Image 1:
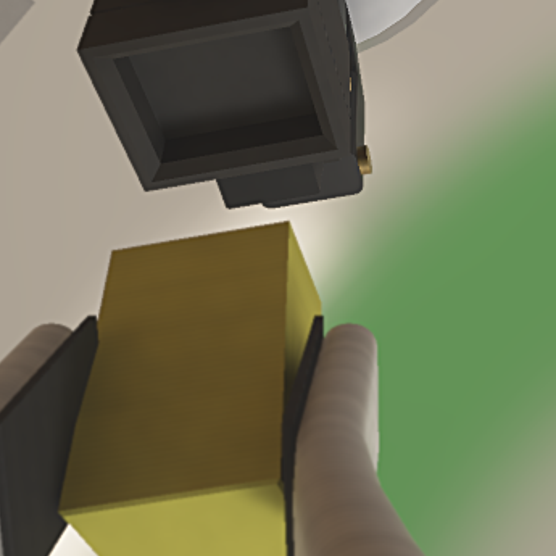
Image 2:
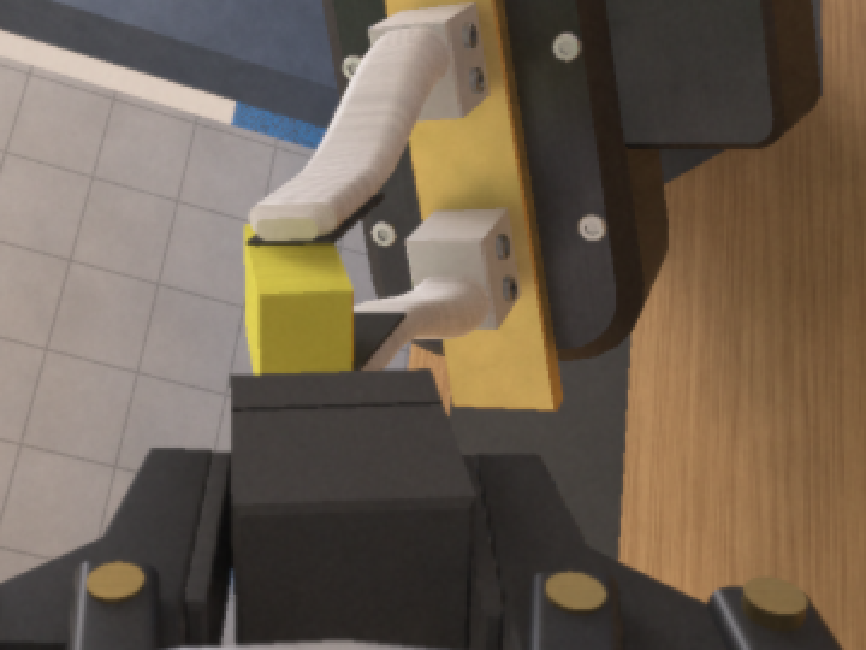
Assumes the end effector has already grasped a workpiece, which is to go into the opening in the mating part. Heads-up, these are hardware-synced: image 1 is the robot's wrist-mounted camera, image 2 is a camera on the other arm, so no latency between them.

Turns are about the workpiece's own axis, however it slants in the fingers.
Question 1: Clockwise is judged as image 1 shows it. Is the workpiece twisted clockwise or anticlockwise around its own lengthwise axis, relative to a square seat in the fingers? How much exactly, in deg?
Anticlockwise, 10°
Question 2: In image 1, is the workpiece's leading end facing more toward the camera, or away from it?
Away
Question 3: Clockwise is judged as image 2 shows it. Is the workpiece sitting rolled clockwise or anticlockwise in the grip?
Clockwise
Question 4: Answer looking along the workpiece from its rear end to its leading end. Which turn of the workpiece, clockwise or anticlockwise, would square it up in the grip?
Clockwise
